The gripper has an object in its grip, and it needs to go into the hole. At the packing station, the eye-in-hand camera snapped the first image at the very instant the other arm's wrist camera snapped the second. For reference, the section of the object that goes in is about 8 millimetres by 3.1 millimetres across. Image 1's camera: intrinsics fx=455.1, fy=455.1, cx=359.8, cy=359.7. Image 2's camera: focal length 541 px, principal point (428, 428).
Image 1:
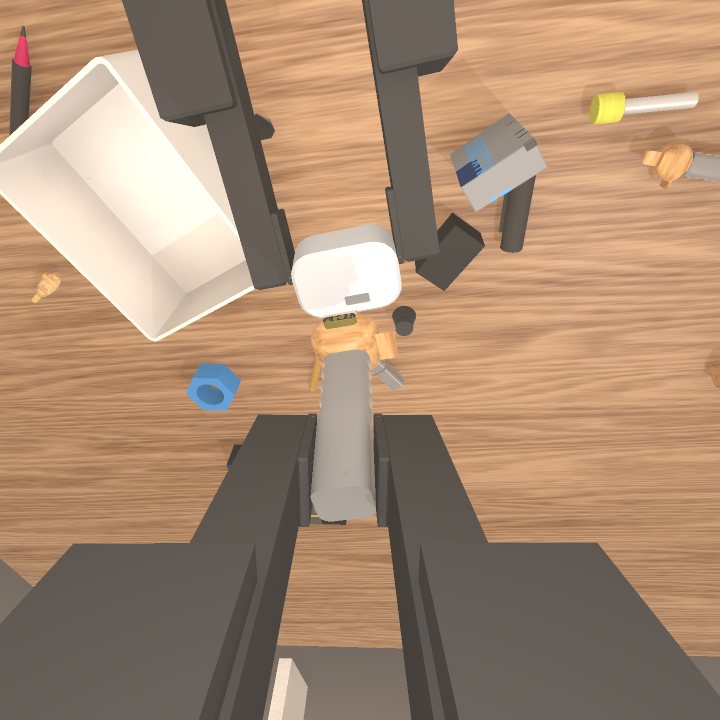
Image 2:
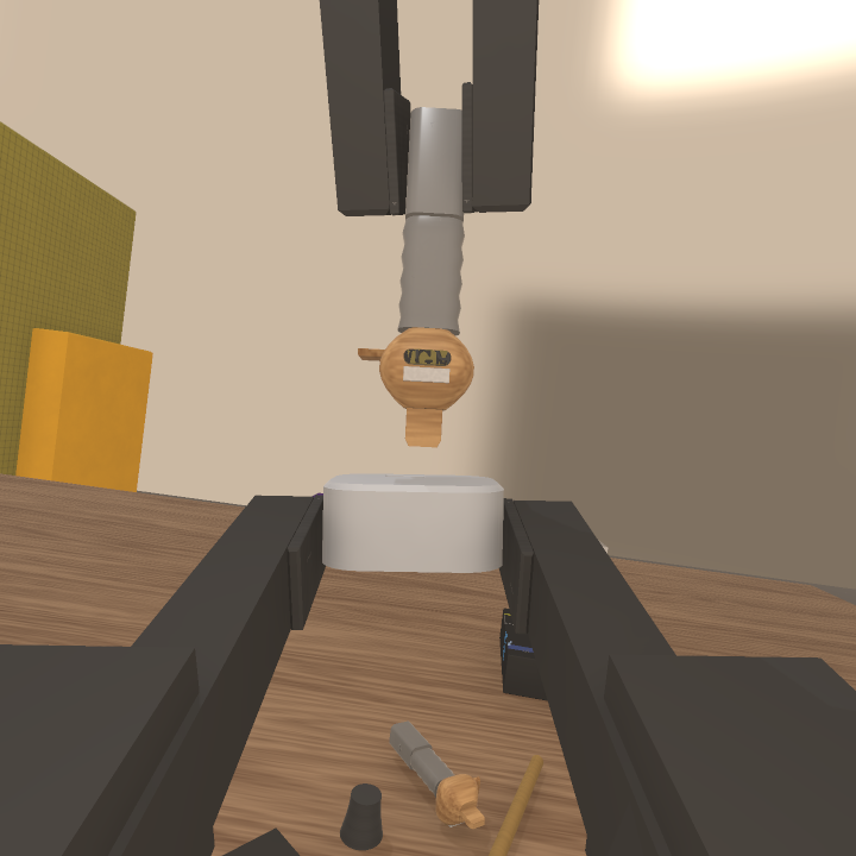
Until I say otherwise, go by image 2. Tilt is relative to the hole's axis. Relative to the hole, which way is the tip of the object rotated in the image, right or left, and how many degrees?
Left, 1.8 degrees

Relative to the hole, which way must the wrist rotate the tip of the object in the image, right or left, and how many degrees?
Right, 1.8 degrees

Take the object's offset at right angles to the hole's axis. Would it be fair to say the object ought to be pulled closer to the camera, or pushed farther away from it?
pulled

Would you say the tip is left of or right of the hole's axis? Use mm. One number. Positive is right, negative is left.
3.8

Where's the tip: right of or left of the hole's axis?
Right

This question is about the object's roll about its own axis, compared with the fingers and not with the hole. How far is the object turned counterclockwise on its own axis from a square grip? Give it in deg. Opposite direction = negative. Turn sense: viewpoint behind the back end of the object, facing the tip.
11.7
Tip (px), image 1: (347, 314)
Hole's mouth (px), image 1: (357, 299)
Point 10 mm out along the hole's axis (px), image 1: (358, 314)
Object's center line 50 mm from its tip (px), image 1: (345, 424)
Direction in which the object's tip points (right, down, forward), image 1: [-0.01, -0.63, 0.78]
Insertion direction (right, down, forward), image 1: [-0.04, -0.61, 0.79]
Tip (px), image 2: (422, 446)
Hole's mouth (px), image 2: (405, 476)
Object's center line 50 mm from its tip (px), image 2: (434, 224)
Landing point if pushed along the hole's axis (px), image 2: (422, 475)
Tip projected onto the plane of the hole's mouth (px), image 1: (347, 304)

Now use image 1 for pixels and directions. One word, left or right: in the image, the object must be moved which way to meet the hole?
right
